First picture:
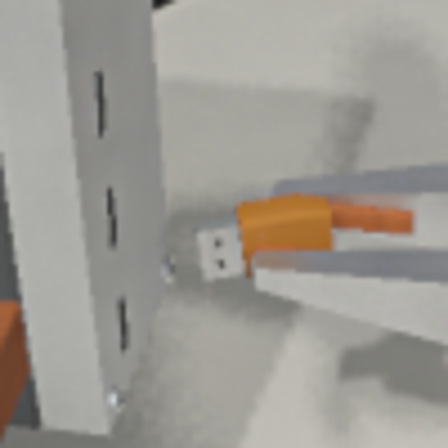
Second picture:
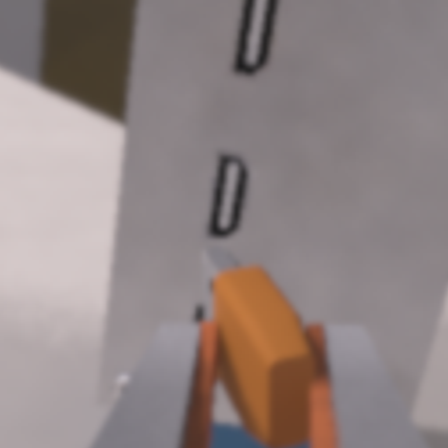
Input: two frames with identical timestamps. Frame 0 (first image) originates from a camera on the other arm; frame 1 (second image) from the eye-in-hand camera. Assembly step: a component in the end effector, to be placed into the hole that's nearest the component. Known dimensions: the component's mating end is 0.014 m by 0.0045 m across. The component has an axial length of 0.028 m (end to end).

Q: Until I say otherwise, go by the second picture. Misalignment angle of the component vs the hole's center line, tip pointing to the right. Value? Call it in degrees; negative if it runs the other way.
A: -21
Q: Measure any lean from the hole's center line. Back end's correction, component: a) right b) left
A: b
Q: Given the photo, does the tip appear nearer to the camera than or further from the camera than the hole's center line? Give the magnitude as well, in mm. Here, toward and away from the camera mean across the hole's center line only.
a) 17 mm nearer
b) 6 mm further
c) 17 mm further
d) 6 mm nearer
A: b
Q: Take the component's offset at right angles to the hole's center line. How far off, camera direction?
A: 6 mm too far from the camera.
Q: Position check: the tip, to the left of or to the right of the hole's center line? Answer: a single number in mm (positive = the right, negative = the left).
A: 0
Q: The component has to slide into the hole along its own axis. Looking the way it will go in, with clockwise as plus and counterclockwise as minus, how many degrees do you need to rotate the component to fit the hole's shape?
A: +9°
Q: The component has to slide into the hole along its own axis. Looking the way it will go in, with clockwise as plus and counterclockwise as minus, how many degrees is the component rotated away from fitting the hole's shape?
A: -9°
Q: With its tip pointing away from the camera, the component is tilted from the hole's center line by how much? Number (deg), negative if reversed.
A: 3
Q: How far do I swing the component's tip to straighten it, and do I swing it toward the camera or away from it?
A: 3°, toward the camera
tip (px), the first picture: (198, 249)
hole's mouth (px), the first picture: (111, 218)
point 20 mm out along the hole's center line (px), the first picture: (206, 227)
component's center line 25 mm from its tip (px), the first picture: (317, 228)
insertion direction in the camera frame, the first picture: [-1.00, -0.08, 0.04]
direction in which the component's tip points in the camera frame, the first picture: [-0.96, 0.16, -0.23]
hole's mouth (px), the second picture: (228, 198)
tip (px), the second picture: (218, 289)
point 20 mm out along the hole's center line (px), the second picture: (221, 260)
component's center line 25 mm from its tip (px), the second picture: (282, 390)
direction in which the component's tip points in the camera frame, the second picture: [-0.36, -0.38, 0.85]
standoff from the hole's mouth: 18 mm
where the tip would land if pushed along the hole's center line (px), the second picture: (224, 231)
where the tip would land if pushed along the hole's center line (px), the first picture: (114, 241)
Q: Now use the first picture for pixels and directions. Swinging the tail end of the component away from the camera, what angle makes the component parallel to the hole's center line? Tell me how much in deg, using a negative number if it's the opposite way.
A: -14
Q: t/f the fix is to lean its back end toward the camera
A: true
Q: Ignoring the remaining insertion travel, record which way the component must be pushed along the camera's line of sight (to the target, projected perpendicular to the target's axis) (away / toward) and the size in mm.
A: Toward, 4 mm
